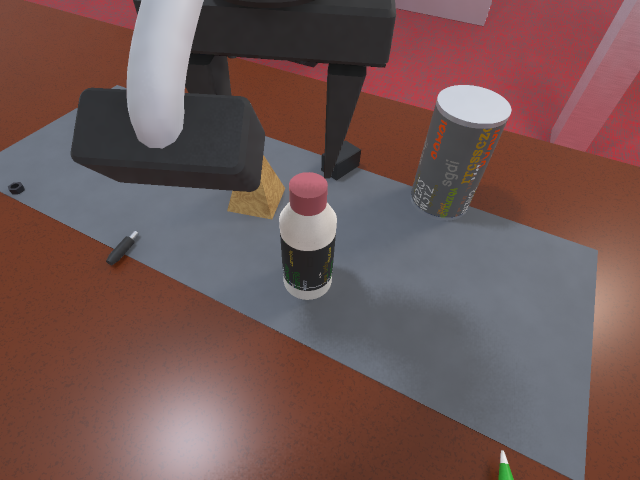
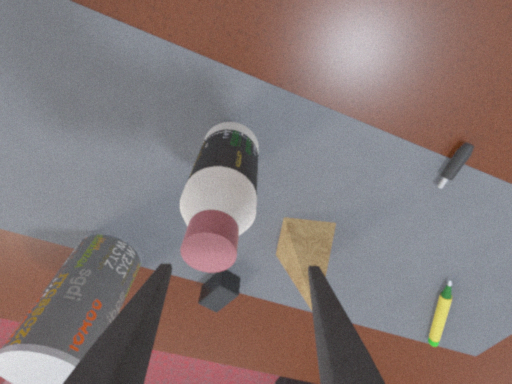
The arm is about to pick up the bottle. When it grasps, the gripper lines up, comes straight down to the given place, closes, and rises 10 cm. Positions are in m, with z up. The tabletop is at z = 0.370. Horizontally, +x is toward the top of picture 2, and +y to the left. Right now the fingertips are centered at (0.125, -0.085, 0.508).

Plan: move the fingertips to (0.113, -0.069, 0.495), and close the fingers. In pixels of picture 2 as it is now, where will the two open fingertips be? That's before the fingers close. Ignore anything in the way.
(148, 261) and (267, 262)

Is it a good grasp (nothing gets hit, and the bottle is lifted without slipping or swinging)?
No.
